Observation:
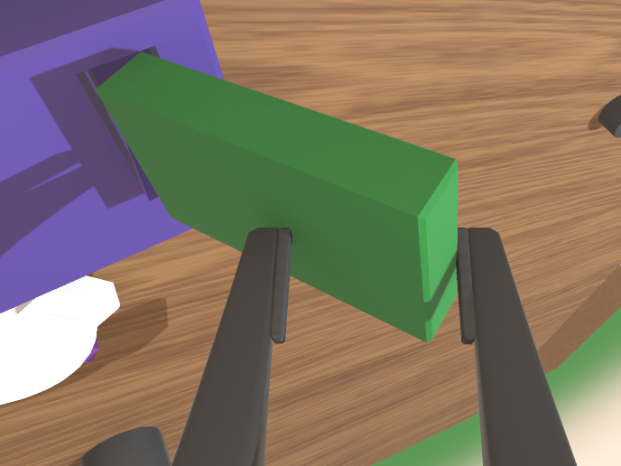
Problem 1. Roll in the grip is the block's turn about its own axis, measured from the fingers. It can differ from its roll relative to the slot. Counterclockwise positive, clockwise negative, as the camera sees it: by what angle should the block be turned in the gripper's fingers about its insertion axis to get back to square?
-11°

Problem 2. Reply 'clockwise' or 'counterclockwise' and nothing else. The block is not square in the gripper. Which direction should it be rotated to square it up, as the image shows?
clockwise

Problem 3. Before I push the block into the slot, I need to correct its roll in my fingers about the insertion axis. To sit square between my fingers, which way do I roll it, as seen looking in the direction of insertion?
Clockwise

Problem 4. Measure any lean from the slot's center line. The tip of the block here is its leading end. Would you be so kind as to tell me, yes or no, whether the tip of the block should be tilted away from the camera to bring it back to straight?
No

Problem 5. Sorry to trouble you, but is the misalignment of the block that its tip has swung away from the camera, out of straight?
Yes

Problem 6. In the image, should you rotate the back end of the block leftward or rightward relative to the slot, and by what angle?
Leftward, 31°

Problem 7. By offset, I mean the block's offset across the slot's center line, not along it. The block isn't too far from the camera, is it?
No, it isn't.

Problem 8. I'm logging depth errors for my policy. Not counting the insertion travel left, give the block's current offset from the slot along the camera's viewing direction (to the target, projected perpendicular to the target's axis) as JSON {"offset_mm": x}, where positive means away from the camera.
{"offset_mm": -2.5}
